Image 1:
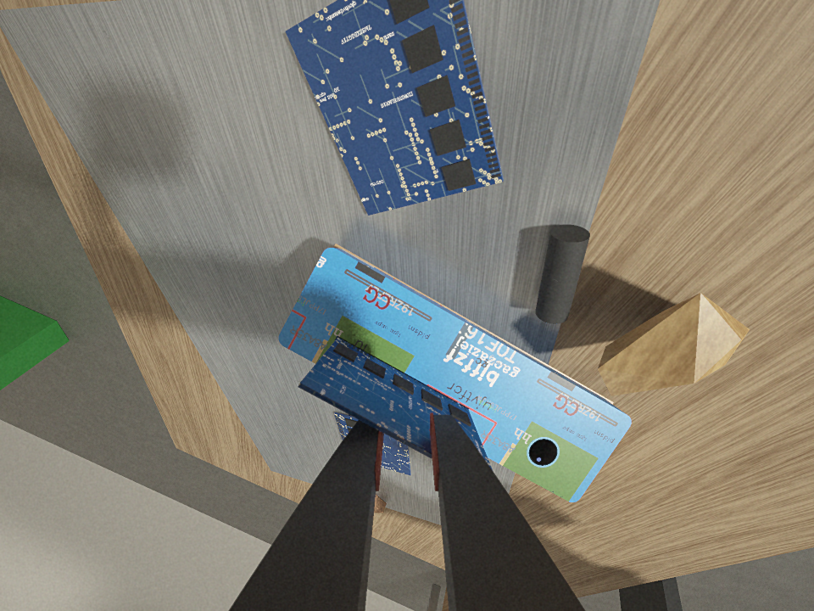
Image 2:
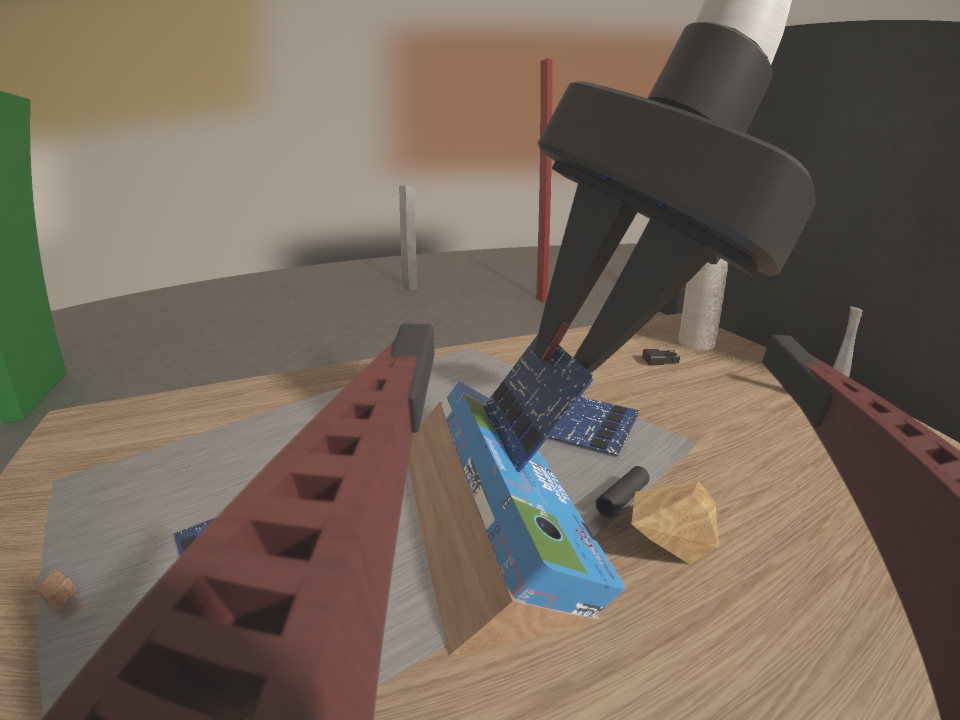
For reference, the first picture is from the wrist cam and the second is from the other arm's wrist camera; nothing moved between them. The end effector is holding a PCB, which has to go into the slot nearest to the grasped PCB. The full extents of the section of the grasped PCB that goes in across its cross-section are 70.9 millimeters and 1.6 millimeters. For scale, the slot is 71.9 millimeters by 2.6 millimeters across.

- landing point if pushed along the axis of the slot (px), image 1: [403, 375]
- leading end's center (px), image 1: [403, 375]
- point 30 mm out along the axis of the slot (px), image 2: [531, 394]
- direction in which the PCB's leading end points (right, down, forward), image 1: [0.00, -0.14, 0.99]
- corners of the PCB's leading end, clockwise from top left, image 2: [484, 407], [486, 408], [519, 470], [516, 469]

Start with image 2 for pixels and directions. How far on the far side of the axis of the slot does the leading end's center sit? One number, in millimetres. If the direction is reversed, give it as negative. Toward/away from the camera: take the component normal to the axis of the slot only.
-0.2
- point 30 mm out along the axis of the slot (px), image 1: [401, 399]
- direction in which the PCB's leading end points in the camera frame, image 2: [-0.58, 0.79, 0.17]
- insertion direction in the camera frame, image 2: [-0.58, 0.79, 0.17]
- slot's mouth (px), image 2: [499, 435]

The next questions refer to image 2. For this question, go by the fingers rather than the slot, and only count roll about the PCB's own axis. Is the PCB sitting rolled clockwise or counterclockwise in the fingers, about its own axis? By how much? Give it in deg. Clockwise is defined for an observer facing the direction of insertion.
clockwise, 30 degrees
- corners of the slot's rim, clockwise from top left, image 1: [338, 336], [468, 408], [465, 412], [335, 340]
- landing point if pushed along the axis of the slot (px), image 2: [499, 436]

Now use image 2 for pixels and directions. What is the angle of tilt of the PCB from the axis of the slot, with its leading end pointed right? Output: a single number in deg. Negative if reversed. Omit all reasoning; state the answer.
0
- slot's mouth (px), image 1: [402, 374]

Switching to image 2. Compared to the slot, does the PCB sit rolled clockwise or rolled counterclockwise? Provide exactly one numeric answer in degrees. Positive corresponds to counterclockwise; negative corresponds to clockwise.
0

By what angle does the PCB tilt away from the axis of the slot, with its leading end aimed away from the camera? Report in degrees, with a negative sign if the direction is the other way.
0
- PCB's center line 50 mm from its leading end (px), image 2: [553, 366]
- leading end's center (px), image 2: [499, 435]
